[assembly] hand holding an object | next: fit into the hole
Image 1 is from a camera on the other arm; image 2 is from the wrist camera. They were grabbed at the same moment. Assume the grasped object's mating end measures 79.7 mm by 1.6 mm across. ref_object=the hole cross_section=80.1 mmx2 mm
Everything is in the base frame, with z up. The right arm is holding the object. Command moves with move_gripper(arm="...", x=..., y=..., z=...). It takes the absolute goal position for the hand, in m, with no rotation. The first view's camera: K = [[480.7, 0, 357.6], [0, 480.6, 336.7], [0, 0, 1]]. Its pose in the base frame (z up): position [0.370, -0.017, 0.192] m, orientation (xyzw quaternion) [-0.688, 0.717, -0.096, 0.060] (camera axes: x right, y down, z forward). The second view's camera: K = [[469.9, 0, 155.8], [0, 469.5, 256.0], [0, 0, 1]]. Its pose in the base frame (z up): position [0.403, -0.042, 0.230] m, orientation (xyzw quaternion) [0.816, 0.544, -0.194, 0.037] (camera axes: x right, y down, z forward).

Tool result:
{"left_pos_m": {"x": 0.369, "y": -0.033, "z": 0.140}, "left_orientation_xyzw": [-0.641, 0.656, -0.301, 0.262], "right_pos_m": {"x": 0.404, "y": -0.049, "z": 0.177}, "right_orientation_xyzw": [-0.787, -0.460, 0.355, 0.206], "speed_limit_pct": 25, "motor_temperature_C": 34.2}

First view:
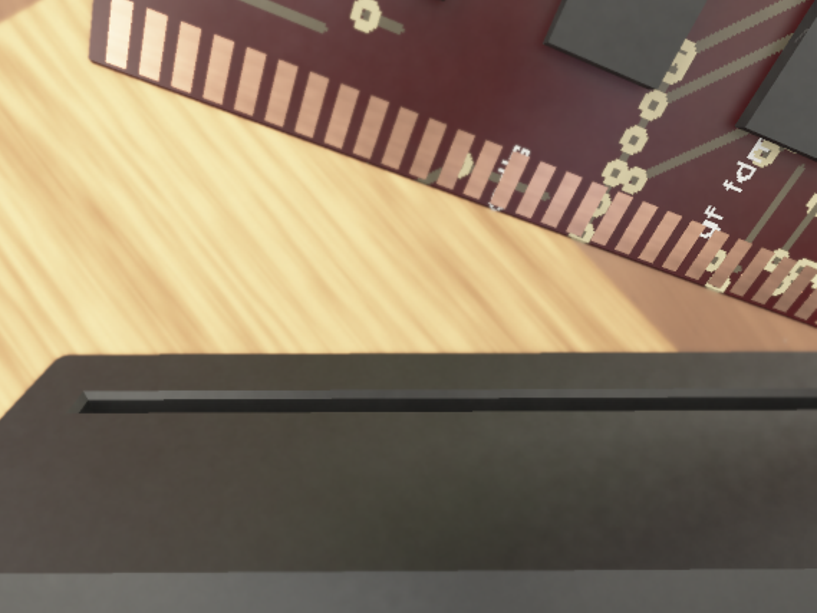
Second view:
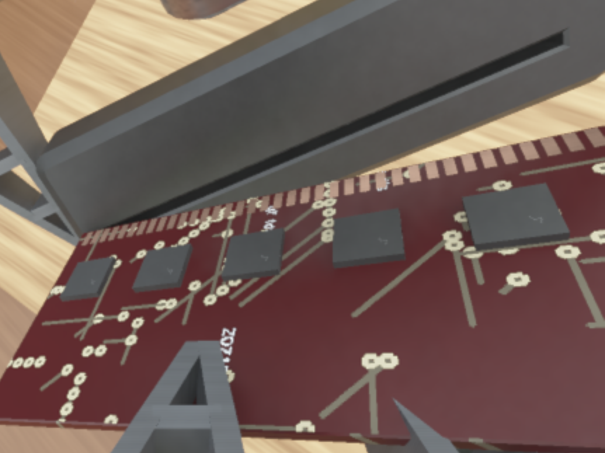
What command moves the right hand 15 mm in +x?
move_gripper(arm="right", x=0.419, y=-0.049, z=0.177)
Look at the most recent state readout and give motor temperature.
34.2 C
